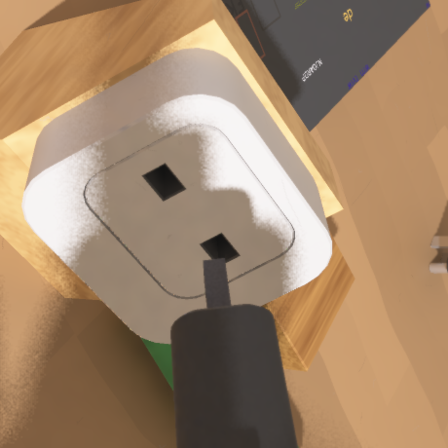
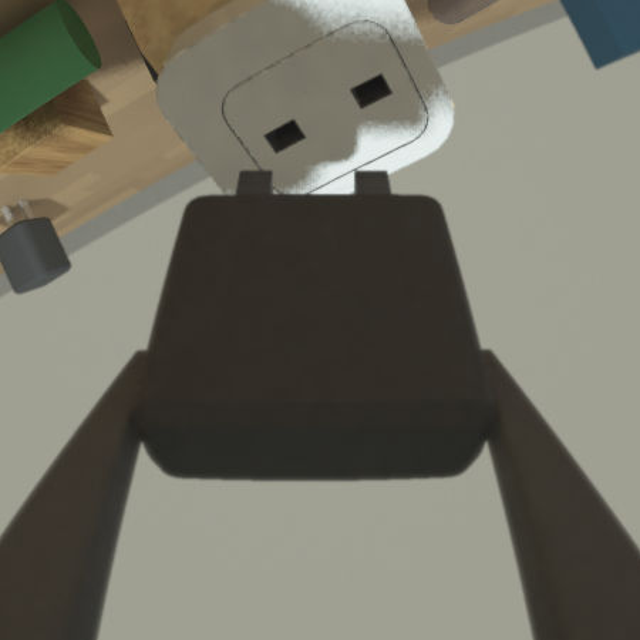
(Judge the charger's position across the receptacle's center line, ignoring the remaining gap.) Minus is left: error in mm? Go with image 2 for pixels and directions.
-5.3 mm

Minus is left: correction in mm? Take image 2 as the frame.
5.3 mm

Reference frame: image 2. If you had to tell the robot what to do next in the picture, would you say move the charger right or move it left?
I'd say move it right.

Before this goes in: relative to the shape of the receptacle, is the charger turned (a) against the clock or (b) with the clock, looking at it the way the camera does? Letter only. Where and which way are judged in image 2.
b

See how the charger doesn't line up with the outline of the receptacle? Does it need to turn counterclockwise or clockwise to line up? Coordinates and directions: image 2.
counterclockwise

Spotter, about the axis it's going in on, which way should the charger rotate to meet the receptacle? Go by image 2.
Counterclockwise

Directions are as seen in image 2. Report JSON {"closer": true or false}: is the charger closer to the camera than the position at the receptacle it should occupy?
{"closer": false}

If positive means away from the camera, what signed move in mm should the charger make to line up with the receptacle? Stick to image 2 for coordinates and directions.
-2.7 mm

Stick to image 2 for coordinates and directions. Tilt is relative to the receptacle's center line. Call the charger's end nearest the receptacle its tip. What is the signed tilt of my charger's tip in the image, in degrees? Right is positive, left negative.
5°

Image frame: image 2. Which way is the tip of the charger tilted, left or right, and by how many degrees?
Right, 5 degrees
